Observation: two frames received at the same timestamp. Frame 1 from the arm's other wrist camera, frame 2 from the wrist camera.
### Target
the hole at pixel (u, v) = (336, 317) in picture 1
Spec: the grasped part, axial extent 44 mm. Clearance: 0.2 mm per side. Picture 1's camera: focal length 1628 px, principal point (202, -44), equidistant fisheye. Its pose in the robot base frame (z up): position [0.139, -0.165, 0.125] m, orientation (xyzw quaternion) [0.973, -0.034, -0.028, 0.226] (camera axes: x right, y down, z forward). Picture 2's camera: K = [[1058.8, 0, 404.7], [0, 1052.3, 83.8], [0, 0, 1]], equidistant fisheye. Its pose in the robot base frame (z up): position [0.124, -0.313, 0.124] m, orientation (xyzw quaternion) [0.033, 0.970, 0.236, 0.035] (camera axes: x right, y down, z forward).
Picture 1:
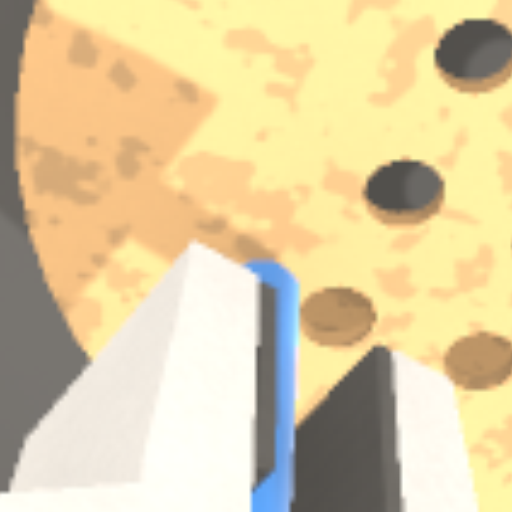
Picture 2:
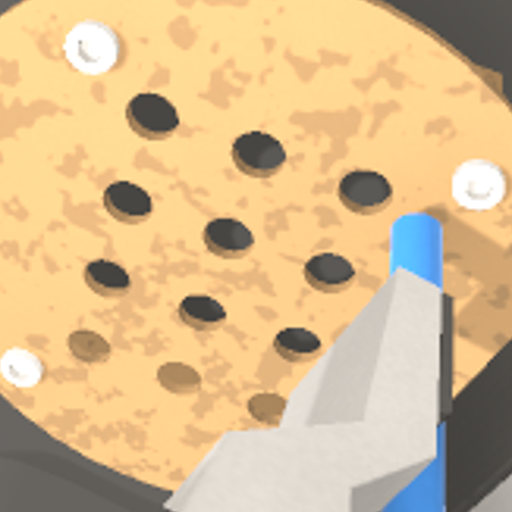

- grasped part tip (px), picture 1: (262, 292)
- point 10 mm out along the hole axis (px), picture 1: (340, 400)
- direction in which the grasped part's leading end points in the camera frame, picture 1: [0.07, -0.24, 0.97]
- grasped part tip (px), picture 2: (416, 228)
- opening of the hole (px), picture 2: (365, 192)
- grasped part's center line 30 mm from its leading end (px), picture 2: (414, 455)
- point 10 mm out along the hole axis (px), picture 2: (357, 243)
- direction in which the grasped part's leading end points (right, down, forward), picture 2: [0.02, -0.64, 0.77]
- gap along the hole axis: 1.6 mm
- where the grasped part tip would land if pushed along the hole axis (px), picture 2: (417, 220)
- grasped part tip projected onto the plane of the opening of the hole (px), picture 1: (263, 280)
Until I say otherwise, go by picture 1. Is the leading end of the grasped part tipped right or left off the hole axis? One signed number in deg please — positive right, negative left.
1
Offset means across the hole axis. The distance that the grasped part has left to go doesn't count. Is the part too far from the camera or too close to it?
Too close to the camera, by 3.9 mm.
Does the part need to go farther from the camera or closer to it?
Farther from the camera, by 3.9 mm.
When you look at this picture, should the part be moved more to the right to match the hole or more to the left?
right
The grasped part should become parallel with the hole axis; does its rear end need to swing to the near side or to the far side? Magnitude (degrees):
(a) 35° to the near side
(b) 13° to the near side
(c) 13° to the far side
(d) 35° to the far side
c
